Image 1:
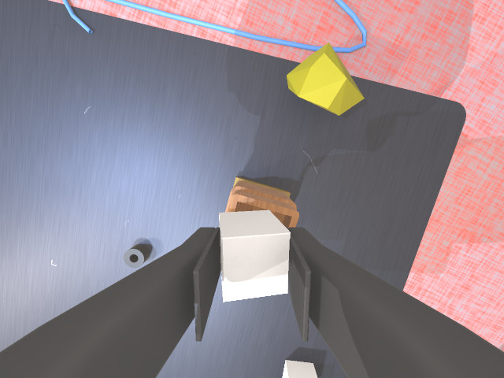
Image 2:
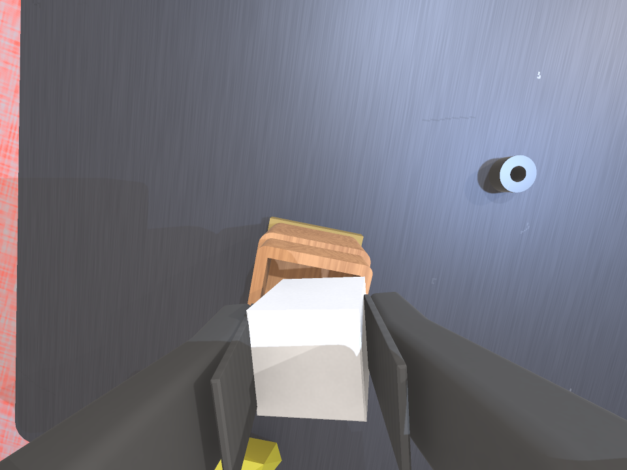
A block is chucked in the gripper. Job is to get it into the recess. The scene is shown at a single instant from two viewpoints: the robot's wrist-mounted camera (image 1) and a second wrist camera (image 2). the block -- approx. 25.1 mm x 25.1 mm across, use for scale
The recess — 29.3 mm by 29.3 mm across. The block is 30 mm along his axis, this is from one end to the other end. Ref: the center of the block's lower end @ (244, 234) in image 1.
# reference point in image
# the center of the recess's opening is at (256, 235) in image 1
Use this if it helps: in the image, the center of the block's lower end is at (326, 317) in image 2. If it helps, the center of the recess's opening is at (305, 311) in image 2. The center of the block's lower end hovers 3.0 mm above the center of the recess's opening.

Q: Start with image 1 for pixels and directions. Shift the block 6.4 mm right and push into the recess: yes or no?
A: No. Swing the block's tail end 11 degrees left and 2 degrees to the near side, pivoting on its leading end. Turn it 16 degrees clockwise, as seen from its tail end. Then make that move, and slide it straight in.
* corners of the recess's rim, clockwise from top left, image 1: (237, 201), (292, 216), (275, 267), (222, 253)
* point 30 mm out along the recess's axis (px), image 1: (258, 265)
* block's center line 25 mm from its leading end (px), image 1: (254, 261)
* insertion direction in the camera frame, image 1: [0.00, -0.14, 0.99]
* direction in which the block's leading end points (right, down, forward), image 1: [-0.19, -0.18, 0.96]
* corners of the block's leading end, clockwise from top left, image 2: (284, 280), (363, 277), (368, 356), (291, 354)
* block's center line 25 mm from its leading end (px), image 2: (309, 356)
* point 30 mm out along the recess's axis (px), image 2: (301, 360)
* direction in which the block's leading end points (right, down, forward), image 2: [0.19, -0.11, 0.97]
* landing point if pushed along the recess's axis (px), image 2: (325, 313)
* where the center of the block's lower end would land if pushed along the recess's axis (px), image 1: (244, 232)
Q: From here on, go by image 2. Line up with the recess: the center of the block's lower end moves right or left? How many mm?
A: left, 6.5 mm
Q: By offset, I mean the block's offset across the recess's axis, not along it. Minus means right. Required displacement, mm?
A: 6.5 mm
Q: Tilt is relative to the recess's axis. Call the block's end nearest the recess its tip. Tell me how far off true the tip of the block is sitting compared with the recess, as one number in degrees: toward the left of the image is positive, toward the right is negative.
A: -11°
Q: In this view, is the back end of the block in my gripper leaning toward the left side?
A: Yes
